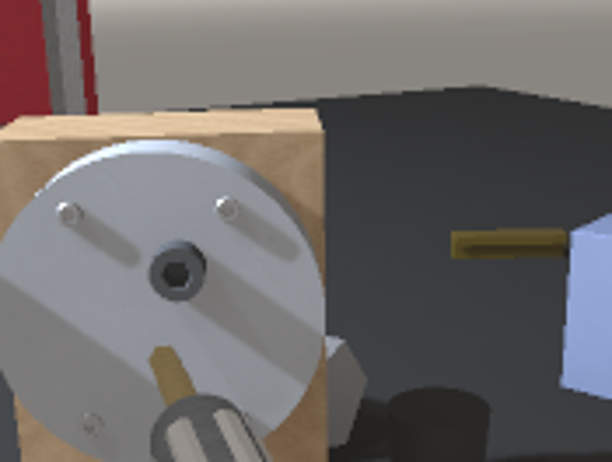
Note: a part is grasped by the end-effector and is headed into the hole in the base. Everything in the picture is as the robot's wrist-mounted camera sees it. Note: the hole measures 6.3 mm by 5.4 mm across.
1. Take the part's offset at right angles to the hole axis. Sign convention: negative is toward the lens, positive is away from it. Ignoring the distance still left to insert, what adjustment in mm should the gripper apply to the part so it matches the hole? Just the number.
-4.8

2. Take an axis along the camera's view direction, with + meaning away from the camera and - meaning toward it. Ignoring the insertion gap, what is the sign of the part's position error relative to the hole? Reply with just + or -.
+

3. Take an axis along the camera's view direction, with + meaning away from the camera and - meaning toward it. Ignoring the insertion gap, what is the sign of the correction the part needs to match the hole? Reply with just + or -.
-

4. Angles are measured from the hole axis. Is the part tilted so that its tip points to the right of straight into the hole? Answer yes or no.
no

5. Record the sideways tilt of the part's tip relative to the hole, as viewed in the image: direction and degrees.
Left, 14°

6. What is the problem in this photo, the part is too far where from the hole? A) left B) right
B

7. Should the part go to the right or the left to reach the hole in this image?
The left
